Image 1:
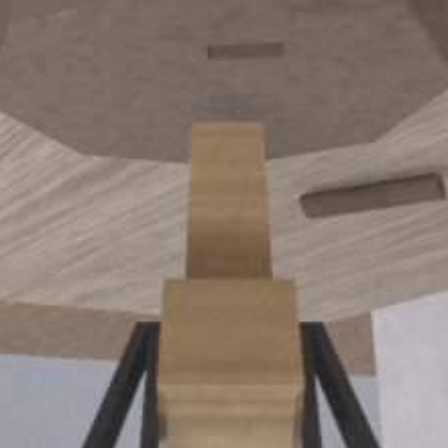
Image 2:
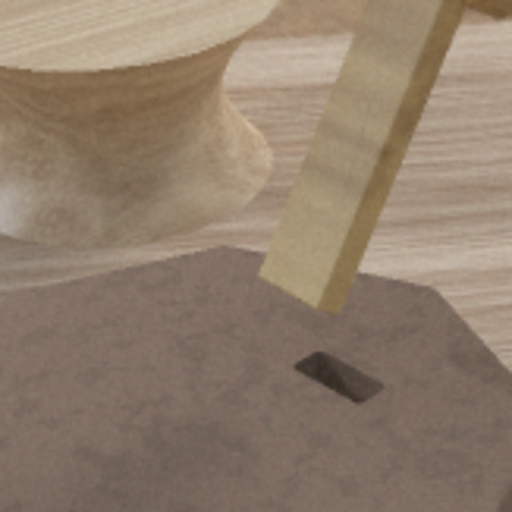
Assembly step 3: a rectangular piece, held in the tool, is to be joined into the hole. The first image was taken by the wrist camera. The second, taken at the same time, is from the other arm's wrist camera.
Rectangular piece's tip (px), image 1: [227, 132]
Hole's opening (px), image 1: [245, 51]
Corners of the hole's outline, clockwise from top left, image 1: [206, 46], [284, 42], [284, 56], [208, 60]
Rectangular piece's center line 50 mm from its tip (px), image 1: [229, 382]
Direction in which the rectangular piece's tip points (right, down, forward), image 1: [0.00, -0.53, 0.85]
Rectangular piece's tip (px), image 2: [297, 296]
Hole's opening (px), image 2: [339, 376]
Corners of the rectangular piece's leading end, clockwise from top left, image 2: [256, 276], [279, 282], [339, 316], [317, 310]
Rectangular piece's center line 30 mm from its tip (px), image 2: [391, 66]
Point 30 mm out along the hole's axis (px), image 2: [335, 168]
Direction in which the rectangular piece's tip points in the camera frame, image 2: [-0.39, 0.89, 0.24]
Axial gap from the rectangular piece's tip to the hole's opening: 12.4 mm
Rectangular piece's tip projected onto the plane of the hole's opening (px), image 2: [300, 377]
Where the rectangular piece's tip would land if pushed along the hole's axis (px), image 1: [224, 61]

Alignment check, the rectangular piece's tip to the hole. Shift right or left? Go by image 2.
Right

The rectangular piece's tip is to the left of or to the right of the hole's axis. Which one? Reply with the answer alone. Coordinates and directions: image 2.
Left

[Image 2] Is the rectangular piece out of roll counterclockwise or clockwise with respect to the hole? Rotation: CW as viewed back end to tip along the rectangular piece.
Clockwise

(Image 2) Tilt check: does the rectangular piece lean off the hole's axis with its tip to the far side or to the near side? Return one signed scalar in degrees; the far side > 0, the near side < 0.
-25

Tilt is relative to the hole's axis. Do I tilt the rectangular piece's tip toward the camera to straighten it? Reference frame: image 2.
No.

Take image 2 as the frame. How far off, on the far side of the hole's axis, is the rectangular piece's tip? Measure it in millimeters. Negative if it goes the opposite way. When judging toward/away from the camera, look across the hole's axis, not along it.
0.0

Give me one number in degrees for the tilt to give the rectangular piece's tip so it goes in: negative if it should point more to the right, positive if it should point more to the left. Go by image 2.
-24°

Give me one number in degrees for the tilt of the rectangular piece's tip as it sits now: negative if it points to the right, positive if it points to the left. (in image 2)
+24°

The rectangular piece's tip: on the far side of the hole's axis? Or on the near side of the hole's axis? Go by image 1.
Far side
